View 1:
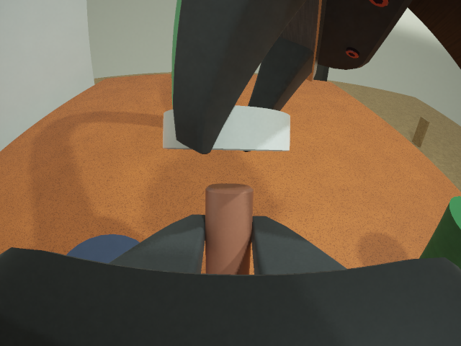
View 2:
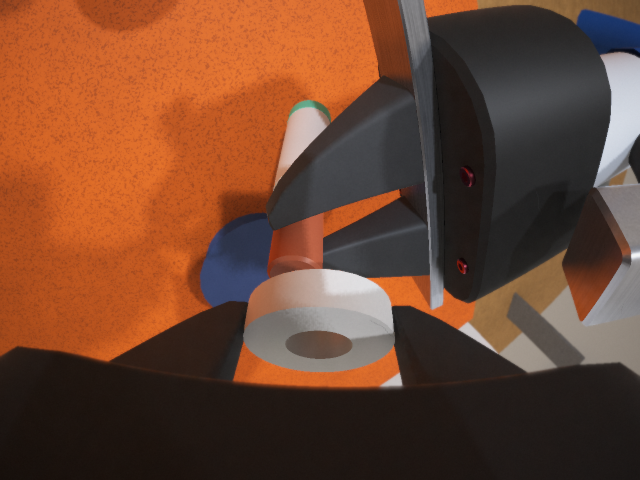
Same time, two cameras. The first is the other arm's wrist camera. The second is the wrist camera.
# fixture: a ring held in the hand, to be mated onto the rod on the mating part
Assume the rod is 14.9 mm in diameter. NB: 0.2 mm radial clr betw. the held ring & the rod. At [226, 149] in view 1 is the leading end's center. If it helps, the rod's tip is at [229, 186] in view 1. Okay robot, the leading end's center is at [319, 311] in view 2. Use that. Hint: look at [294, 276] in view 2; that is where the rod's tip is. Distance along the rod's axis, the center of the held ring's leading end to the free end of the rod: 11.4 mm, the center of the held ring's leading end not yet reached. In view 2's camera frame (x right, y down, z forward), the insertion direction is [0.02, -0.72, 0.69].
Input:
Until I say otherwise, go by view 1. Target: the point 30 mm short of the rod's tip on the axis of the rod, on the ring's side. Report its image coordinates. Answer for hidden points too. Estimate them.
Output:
[231, 89]
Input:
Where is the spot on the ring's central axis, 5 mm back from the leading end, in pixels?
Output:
[226, 131]
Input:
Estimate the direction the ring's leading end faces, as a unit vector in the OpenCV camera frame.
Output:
[-0.02, 0.99, 0.10]
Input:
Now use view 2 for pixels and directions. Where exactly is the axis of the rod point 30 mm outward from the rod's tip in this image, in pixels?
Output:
[285, 384]
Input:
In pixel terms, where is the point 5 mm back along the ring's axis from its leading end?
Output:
[319, 329]
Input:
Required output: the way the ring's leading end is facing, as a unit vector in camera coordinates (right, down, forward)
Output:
[0.02, -0.72, 0.69]
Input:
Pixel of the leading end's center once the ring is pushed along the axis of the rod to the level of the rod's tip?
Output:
[320, 274]
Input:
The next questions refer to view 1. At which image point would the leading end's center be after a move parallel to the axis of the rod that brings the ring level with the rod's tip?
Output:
[225, 190]
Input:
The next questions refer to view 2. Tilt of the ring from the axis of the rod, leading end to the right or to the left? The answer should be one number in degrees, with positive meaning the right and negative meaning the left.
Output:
-0.1
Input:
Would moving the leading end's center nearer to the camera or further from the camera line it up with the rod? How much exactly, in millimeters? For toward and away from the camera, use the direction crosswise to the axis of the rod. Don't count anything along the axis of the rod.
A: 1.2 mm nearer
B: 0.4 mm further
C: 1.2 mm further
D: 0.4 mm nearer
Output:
C
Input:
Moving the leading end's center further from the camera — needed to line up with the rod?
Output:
Yes
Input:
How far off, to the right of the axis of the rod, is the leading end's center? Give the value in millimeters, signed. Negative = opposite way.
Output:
+6.9
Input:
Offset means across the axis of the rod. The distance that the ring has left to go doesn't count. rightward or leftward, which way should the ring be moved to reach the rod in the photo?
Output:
leftward
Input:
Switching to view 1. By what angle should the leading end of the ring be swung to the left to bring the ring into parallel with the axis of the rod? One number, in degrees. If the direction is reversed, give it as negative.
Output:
+0.1
